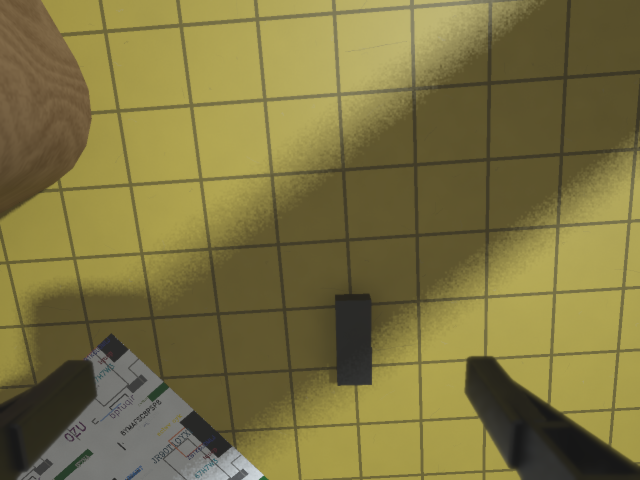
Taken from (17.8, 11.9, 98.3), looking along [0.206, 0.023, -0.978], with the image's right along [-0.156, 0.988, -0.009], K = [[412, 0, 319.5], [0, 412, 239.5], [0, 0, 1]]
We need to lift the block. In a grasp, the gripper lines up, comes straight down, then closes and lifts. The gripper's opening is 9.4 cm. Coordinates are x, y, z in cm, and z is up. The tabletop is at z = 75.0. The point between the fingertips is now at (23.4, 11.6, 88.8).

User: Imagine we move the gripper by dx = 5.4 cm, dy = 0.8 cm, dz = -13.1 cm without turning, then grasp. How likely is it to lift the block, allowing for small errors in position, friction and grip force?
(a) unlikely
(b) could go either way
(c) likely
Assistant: c

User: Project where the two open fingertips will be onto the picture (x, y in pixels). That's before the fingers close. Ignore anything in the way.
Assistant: (224, 343) and (382, 342)

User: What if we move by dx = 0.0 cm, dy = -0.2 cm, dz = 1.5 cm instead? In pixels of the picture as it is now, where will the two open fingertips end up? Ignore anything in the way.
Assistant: (52, 411) and (479, 407)

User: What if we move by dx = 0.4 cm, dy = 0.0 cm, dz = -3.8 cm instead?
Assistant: (154, 329) and (425, 326)

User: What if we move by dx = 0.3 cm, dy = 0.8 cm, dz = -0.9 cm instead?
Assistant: (141, 374) and (480, 370)

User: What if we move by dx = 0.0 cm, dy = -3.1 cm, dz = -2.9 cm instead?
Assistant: (48, 315) and (338, 312)

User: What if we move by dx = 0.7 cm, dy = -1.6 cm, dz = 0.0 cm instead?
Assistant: (33, 394) and (397, 391)

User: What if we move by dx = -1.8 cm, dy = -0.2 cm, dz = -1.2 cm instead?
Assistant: (115, 296) and (456, 292)
